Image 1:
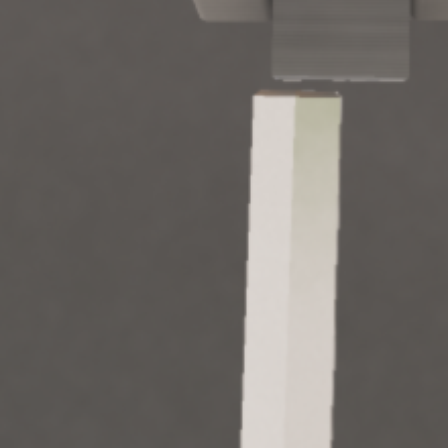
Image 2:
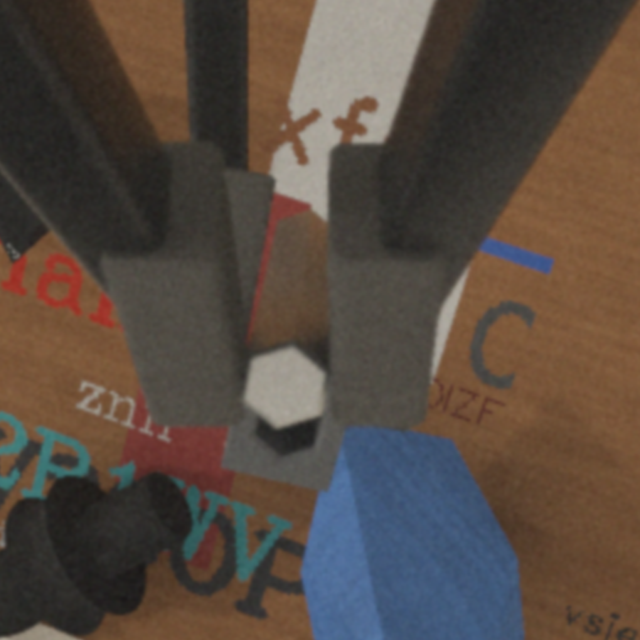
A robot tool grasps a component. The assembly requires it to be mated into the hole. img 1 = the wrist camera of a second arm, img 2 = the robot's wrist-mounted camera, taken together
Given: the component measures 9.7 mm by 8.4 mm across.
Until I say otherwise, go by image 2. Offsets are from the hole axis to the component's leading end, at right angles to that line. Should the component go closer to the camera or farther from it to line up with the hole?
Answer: Farther

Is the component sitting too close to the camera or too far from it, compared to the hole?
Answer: Too close

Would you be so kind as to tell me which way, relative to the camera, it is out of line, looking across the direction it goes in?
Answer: Toward the camera
